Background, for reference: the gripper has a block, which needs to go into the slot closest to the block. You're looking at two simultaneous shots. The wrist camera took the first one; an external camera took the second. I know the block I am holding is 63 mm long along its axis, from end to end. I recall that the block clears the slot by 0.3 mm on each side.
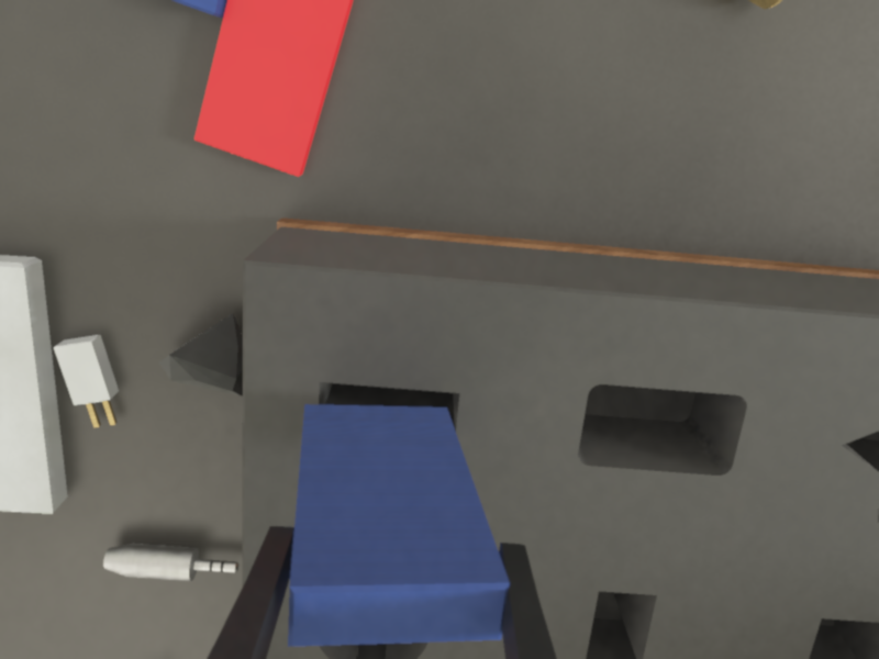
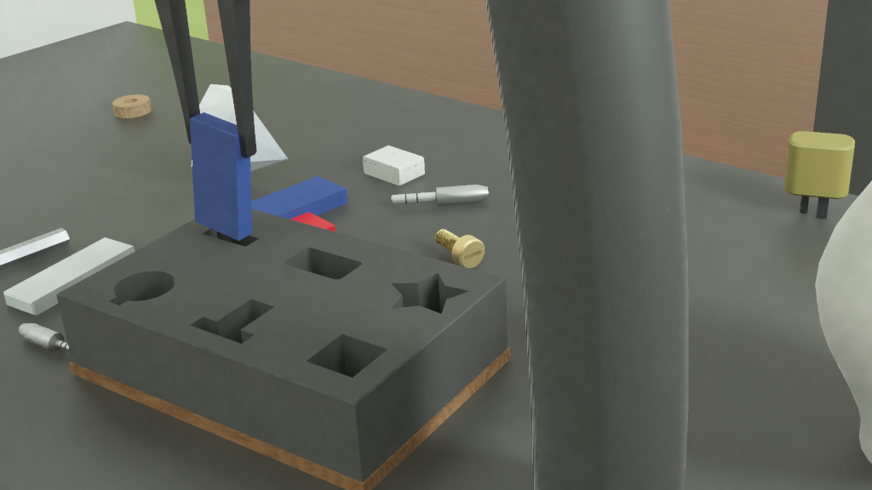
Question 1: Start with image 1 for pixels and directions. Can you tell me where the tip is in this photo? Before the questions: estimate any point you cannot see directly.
(375, 425)
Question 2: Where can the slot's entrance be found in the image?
(388, 409)
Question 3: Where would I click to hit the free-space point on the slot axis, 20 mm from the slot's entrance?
(382, 450)
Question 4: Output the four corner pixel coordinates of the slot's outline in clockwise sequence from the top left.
(319, 381), (459, 393), (455, 436), (317, 425)
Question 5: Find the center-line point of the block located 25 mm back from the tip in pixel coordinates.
(382, 482)
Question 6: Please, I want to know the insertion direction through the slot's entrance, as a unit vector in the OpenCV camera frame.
[-0.01, -0.32, 0.95]
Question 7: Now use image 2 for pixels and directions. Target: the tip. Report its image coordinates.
(223, 228)
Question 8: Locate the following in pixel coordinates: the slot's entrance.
(230, 236)
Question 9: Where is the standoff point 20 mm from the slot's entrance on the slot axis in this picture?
(225, 202)
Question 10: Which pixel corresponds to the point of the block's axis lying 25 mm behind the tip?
(221, 187)
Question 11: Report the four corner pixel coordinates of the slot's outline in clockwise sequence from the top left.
(201, 233), (215, 225), (259, 238), (245, 246)
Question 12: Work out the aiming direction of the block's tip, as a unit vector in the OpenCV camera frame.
[-0.07, 0.85, 0.52]
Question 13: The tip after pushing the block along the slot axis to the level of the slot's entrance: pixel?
(224, 236)
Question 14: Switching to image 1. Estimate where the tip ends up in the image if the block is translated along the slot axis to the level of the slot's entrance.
(377, 416)
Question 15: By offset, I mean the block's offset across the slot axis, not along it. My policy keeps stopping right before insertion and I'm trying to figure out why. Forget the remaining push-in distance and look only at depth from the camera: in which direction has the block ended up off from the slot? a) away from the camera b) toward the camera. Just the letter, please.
a
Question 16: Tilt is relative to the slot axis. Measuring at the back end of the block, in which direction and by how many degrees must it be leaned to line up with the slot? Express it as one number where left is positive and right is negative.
+8°
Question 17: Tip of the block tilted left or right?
Left
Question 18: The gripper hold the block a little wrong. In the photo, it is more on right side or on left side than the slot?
Left side
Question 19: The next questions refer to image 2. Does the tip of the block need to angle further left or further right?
Further right
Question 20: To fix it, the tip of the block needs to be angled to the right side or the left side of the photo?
It needs to be angled to the right side.
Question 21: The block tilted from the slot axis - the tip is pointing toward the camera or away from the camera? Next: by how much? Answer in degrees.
5° away
